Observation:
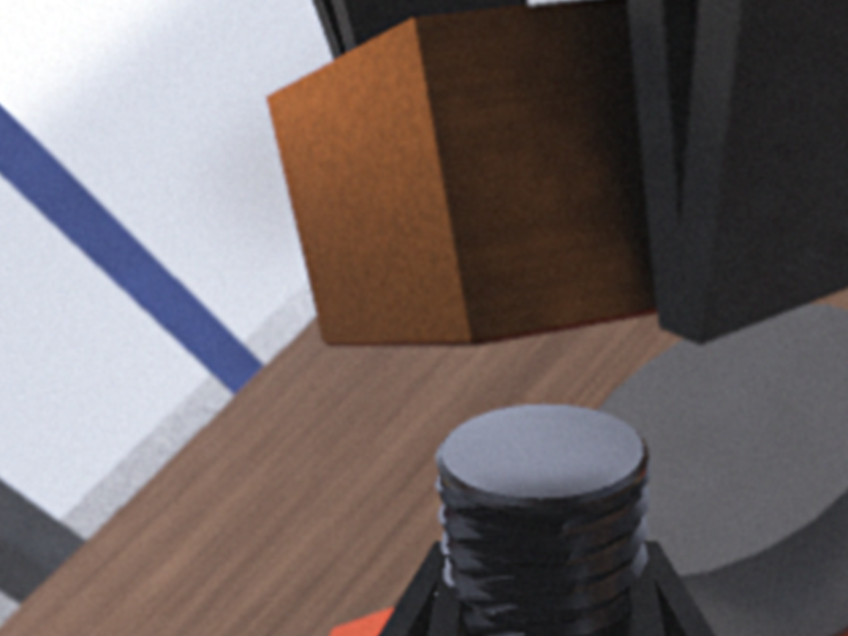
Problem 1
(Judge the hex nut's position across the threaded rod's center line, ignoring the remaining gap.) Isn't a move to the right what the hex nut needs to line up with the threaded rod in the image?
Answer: No
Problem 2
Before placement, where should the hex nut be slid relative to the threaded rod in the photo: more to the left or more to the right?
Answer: It should be slid more to the left.
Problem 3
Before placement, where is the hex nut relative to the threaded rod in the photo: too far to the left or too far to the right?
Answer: It's too far to the right.
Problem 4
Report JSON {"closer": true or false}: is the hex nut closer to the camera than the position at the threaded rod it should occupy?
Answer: {"closer": true}
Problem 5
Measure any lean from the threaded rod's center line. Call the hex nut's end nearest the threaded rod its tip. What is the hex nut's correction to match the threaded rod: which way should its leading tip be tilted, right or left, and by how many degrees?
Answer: Left, 8 degrees
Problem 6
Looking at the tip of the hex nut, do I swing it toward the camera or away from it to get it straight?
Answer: Away
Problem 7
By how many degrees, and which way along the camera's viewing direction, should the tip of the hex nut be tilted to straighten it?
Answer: 13° away from the camera
